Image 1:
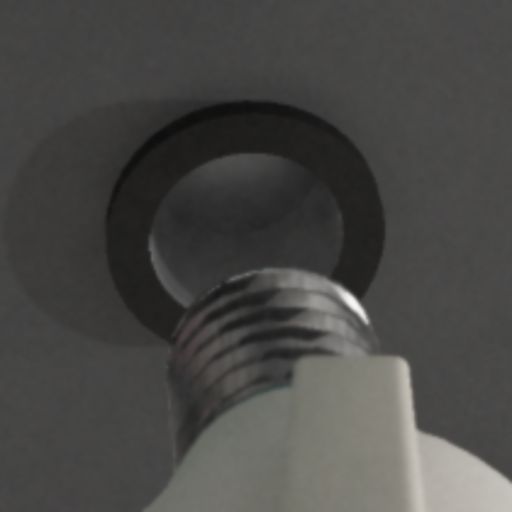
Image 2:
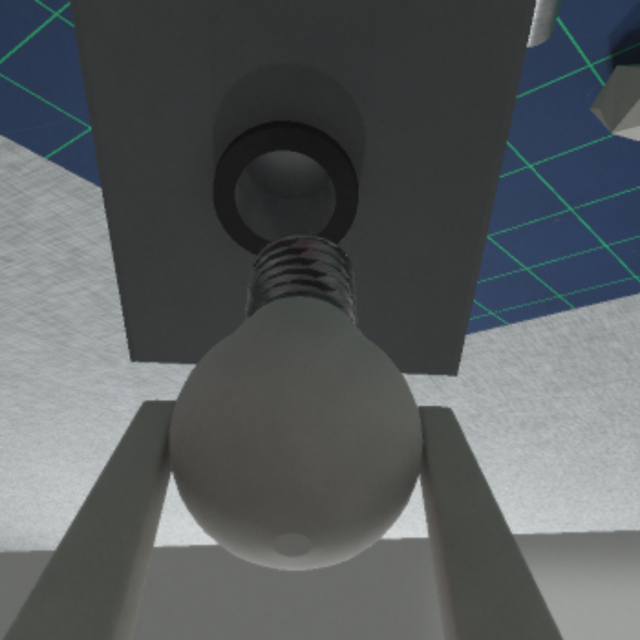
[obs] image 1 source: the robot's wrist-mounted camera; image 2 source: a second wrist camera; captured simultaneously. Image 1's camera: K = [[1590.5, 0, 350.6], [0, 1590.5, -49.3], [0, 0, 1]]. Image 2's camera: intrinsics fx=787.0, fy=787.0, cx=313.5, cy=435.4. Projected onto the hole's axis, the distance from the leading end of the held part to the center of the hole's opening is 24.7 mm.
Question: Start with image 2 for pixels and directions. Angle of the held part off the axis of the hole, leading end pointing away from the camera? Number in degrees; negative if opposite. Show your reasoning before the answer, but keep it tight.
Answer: Leading end at [302, 276]
50 mm back along its center line: [293, 527]
If it were straight, that would be at [285, 520]
The difference has a component of 6.2 px away from the camera
At about 5.47 px/mm, that's 6.2 / 5.47 = 1.1 mm
Its tail end leans asin(1.1 / 50) = 1° that way, so its leading end points toward the camera
So: -1
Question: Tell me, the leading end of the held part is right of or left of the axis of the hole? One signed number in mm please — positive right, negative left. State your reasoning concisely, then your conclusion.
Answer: Leading end at [302, 276], hole at [285, 199]
Gap along the axis ≈ 24.7 mm
Pushed straight in, it lands at [308, 200]
Its miss has a component of 22.6 px right
Scale that way ≈ 5.5 px/mm
Offset = 22.6 / 5.5 = 4.1 mm
So: 4.1
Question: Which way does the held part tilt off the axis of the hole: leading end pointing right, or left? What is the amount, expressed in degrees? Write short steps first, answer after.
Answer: Leading end at [302, 276]
50 mm back along its center line: [293, 527]
If it were straight, that would be at [285, 520]
The difference has a component of 8.0 px right
At about 8.69 px/mm, that's 8.0 / 8.69 = 0.9 mm
Its tail end leans asin(0.9 / 50) = 1° that way, so its leading end points left
So: left, 1°
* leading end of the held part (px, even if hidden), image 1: [270, 353]
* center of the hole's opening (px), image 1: [247, 240]
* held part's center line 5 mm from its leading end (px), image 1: [277, 390]
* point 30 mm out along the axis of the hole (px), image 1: [277, 438]
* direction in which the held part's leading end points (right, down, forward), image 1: [-0.16, -0.32, 0.93]
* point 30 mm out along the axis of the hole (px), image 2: [274, 294]
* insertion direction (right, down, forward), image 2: [0.03, -0.70, 0.71]
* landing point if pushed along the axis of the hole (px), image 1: [246, 201]
